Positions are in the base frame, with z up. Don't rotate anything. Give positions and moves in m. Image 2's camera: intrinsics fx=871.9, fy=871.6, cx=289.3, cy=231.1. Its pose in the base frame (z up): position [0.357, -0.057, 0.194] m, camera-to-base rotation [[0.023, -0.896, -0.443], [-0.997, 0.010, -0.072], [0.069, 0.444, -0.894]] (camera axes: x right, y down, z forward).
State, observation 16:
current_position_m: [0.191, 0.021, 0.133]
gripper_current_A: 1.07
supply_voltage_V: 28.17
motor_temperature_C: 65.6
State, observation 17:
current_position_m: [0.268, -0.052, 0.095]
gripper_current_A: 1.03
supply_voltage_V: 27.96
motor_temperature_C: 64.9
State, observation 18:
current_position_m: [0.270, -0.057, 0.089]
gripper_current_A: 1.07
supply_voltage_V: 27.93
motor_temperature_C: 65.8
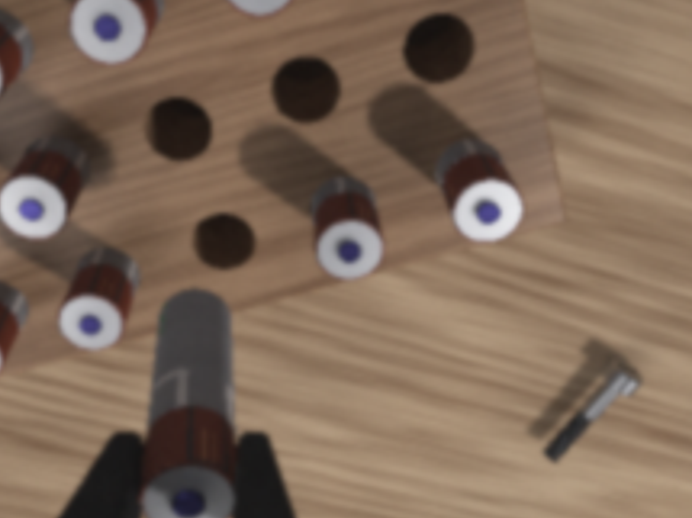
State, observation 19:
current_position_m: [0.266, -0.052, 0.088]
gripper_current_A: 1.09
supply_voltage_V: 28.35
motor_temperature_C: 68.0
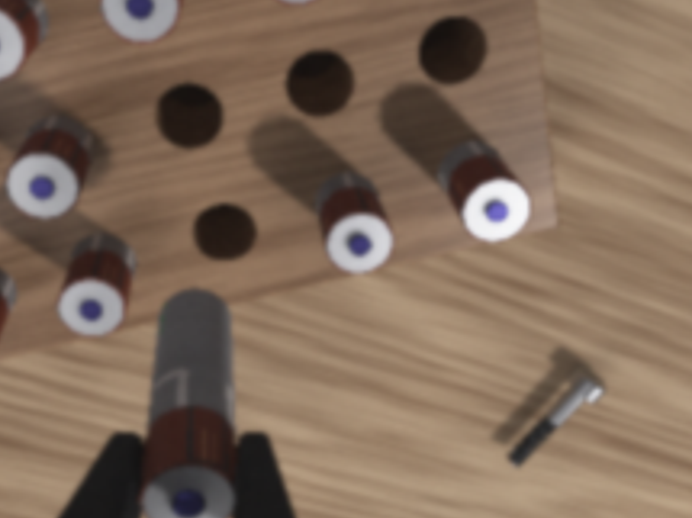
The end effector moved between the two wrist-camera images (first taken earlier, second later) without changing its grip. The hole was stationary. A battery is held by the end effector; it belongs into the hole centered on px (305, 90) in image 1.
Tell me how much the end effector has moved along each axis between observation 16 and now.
[0.075, -0.073, -0.045]
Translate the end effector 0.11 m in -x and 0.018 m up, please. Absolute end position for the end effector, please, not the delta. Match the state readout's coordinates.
[0.156, -0.052, 0.106]
